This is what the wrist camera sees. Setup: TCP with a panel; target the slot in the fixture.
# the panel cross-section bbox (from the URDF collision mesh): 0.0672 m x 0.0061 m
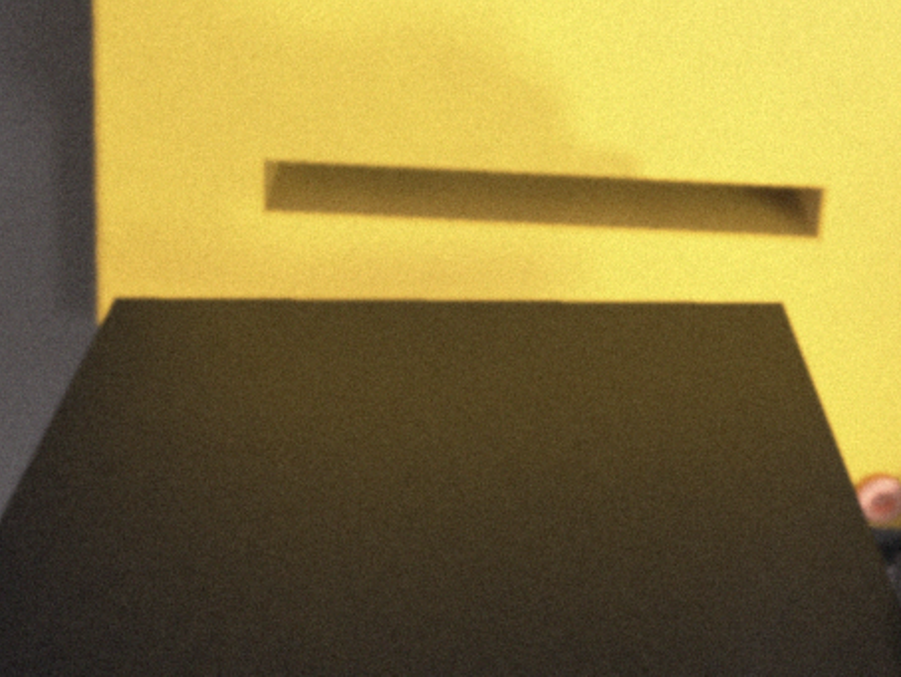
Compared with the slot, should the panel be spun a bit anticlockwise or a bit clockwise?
clockwise
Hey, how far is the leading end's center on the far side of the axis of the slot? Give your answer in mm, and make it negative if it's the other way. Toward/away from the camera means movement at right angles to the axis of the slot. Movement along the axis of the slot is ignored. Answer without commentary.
-1.2
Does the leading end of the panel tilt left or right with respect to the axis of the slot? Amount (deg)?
right, 1 degree
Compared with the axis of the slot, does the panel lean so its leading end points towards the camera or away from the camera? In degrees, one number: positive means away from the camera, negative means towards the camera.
1
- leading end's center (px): [447, 325]
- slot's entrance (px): [542, 201]
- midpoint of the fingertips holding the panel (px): [427, 615]
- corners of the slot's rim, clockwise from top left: [263, 161], [824, 189], [818, 239], [262, 212]
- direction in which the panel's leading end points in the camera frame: [0.02, -0.26, 0.97]
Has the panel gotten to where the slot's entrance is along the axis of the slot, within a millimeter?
no
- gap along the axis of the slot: 32.6 mm
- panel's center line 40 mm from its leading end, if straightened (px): [438, 581]
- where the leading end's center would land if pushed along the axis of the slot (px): [452, 194]
